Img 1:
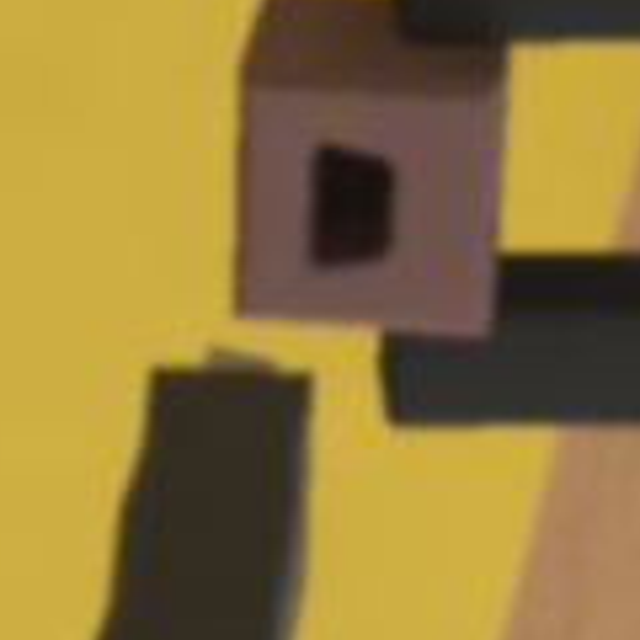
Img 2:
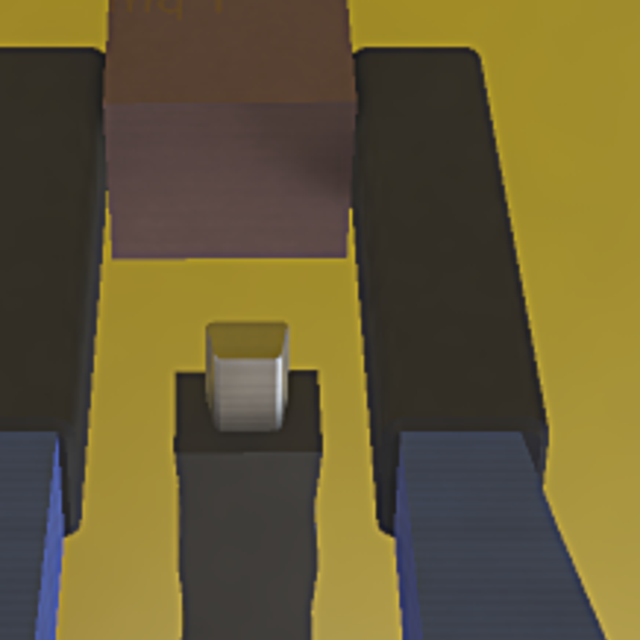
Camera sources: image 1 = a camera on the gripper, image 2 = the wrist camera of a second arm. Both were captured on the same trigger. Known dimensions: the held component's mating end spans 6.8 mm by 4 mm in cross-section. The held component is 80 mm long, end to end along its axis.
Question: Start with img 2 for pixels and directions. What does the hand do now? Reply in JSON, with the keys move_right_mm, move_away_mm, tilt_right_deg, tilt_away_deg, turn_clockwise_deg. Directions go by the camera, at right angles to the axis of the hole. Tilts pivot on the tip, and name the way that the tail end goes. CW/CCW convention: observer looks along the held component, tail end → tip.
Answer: {"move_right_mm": -1.6, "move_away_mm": -3.6, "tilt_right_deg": 0, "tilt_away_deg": 3, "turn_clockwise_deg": 0}
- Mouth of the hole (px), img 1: (349, 207)
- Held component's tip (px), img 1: (241, 402)
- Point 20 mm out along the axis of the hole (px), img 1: (317, 347)
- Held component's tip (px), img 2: (247, 340)
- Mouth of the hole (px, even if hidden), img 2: (227, 174)
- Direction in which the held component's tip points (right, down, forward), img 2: [0.00, -0.80, -0.59]
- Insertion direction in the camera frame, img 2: [0.00, -0.78, -0.63]
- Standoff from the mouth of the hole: 23.9 mm
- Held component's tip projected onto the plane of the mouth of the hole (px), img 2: (250, 136)
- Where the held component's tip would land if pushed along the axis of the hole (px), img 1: (287, 231)
